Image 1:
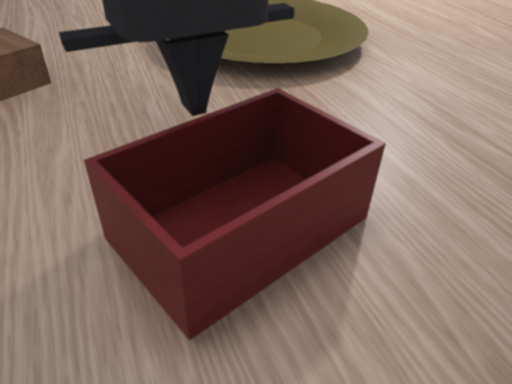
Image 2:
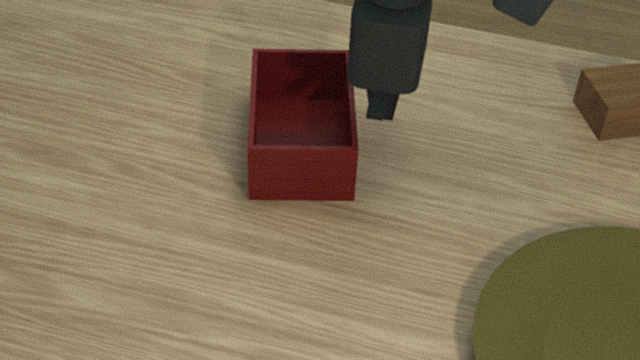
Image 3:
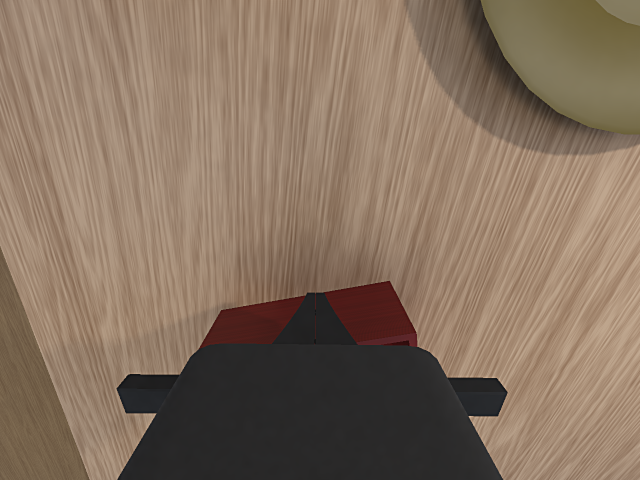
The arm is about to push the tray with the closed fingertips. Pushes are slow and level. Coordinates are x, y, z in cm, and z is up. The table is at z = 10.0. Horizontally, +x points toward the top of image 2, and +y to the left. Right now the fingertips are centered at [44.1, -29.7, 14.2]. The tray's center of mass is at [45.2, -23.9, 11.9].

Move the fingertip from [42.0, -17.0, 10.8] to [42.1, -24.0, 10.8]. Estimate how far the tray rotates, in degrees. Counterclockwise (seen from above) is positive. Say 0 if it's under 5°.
32
